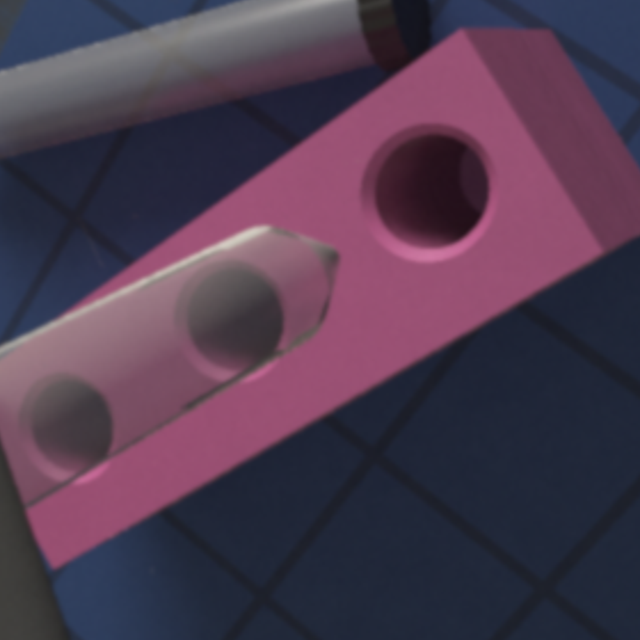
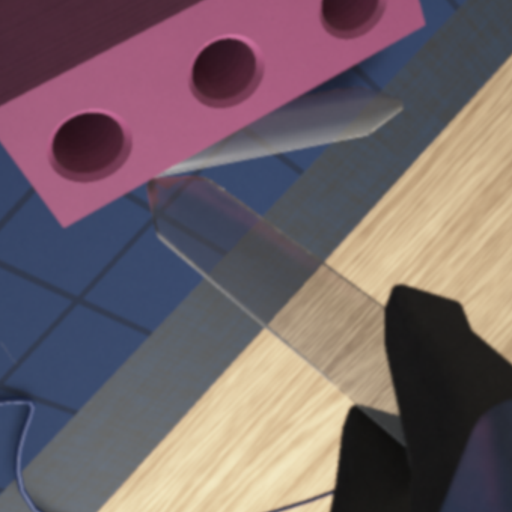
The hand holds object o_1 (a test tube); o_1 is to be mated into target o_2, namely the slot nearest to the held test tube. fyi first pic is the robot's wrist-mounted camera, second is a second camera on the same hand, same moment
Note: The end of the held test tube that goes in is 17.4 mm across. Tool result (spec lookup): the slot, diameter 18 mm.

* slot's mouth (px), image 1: (427, 193)
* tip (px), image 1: (326, 259)
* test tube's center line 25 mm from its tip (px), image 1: (235, 308)
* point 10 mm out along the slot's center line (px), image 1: (406, 198)
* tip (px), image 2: (155, 185)
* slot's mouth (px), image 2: (90, 146)
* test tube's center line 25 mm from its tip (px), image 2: (211, 229)
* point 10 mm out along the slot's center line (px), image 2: (103, 166)
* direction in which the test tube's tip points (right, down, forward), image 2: [-0.67, -0.42, 0.61]
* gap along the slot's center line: 30 mm
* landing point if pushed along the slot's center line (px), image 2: (113, 122)
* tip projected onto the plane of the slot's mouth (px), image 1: (395, 237)

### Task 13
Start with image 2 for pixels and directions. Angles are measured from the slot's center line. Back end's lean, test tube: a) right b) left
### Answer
a

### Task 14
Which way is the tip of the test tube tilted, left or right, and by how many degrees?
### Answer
Left, 11 degrees

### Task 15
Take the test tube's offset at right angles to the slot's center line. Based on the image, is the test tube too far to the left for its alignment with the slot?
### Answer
No

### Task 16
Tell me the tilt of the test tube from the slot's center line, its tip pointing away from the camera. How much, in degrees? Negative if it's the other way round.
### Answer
3

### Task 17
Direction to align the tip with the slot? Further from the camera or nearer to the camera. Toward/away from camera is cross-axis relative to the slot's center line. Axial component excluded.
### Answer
further

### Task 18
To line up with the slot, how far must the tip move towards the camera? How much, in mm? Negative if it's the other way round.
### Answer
-3
